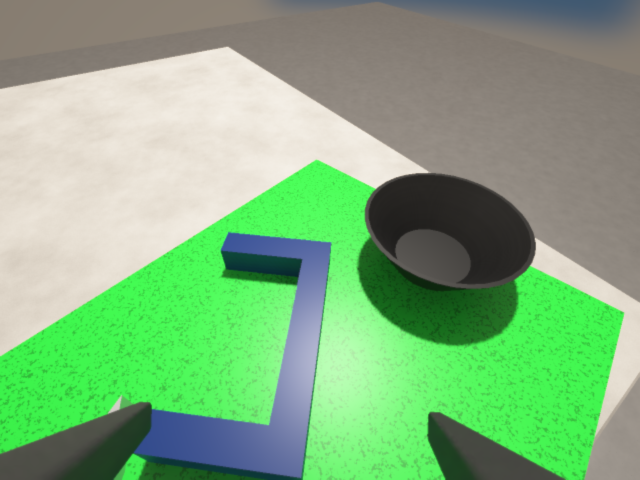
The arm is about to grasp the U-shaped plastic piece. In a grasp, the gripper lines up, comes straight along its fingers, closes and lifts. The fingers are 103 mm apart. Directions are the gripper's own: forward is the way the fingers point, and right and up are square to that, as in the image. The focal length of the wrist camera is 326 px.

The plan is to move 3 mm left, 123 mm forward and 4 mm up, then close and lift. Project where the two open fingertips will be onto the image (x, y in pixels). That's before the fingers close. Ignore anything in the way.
(233, 317) and (371, 322)

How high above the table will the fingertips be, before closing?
10 mm

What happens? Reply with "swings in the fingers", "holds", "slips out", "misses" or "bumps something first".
holds

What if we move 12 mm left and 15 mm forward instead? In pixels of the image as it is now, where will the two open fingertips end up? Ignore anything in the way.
(142, 394) and (387, 403)

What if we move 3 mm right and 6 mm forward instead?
(166, 407) and (430, 416)

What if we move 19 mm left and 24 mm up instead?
(102, 351) and (379, 361)
